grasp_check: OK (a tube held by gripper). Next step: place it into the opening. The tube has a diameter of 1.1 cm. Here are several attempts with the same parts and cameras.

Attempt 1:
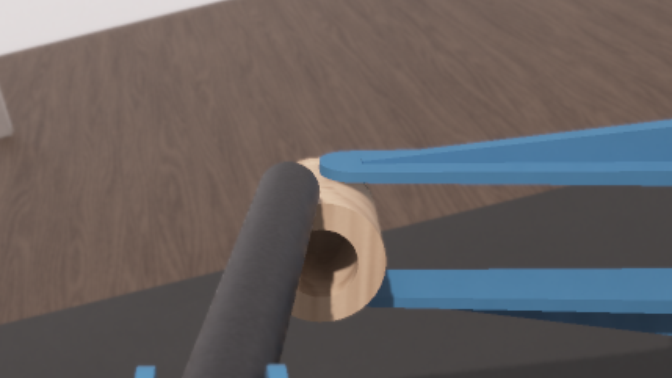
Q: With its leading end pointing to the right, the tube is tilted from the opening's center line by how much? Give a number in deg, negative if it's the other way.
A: 6
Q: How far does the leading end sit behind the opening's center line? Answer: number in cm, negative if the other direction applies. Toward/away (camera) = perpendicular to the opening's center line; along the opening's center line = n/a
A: -1.47
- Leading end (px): [289, 191]
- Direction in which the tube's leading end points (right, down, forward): [0.15, -0.44, 0.88]

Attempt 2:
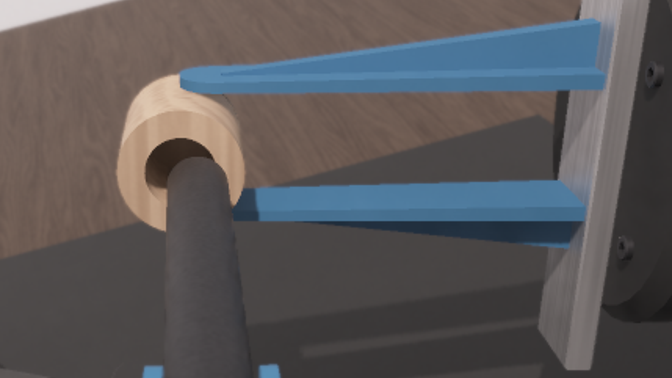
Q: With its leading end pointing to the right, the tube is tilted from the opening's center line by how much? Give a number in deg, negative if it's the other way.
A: -1
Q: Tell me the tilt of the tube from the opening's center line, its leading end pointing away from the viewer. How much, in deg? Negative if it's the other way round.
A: 0
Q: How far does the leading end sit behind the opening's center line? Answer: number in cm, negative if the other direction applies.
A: -0.03
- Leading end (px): [197, 186]
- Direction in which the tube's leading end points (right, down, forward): [-0.05, -0.46, 0.89]

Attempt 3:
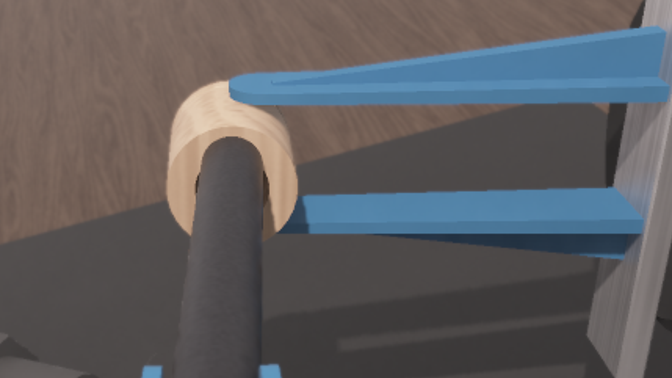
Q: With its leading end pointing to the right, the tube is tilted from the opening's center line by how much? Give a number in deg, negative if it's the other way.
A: 3
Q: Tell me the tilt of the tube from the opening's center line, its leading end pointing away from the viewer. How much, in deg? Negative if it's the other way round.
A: 0
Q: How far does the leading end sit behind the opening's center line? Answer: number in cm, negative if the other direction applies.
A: -0.49
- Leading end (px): [232, 166]
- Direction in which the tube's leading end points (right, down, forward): [0.02, -0.50, 0.86]

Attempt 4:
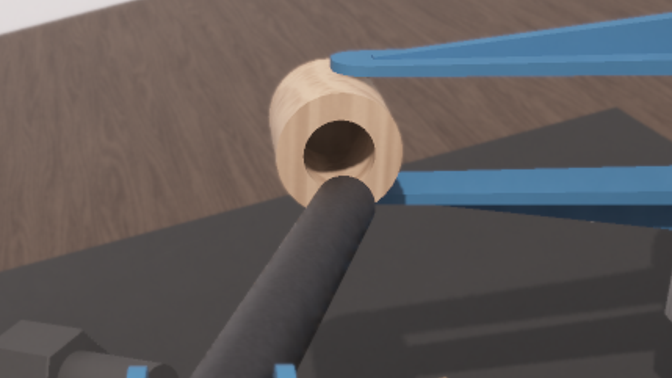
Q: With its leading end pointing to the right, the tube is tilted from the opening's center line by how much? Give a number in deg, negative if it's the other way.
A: 15
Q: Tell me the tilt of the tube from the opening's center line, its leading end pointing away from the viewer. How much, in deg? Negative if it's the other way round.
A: 7
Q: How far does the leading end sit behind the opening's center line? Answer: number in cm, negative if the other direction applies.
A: 0.45
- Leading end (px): [344, 205]
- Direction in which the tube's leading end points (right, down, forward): [0.26, -0.41, 0.87]

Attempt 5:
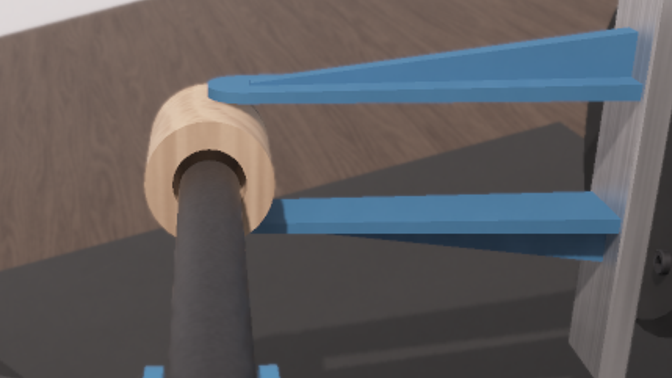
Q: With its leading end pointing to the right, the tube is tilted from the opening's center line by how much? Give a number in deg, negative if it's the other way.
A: 0
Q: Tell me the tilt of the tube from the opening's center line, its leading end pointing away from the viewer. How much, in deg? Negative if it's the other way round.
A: 0
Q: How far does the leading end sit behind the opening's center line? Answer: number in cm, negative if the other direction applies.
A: 0.00
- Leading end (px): [209, 190]
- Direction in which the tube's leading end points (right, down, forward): [-0.02, -0.45, 0.89]
